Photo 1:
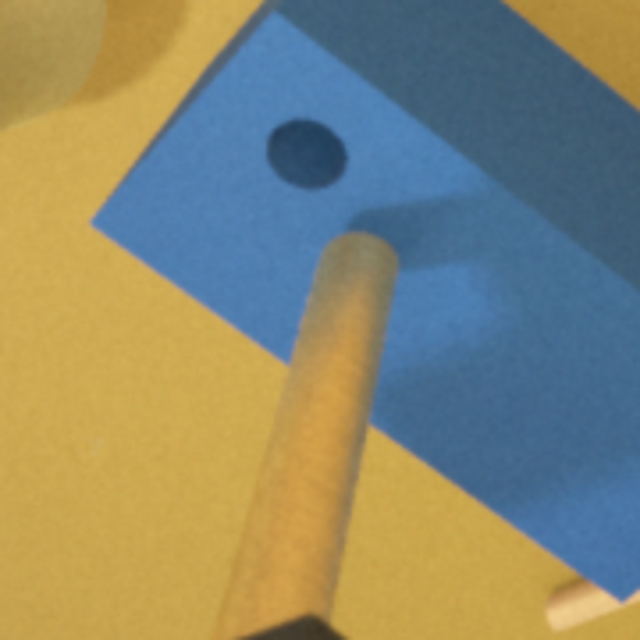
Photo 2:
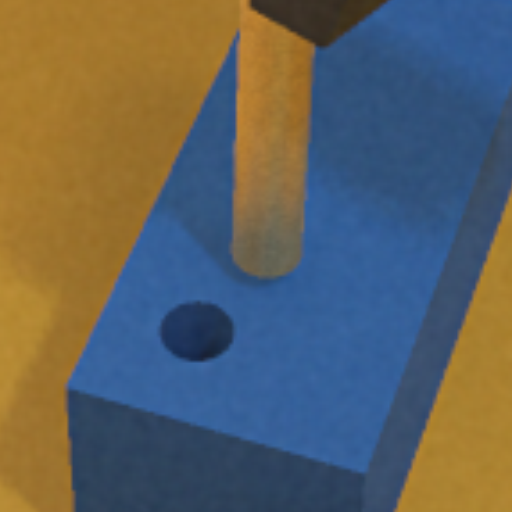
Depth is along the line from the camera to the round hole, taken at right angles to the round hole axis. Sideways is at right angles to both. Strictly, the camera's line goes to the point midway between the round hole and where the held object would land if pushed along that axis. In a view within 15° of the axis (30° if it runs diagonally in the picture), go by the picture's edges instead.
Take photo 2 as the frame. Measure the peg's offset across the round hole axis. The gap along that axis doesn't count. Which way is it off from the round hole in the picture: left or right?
Right
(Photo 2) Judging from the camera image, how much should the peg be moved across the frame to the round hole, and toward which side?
6.9 mm toward the left
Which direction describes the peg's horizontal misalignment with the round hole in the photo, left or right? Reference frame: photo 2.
Right
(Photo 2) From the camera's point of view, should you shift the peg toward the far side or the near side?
The near side
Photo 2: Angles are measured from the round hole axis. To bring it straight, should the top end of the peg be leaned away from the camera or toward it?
Lean it 6 degrees toward the camera.
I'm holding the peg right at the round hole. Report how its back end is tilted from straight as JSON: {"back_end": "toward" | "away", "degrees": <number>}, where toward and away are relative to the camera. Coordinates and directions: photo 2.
{"back_end": "away", "degrees": 6}
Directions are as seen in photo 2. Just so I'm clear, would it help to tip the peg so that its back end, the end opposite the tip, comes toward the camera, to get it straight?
Yes
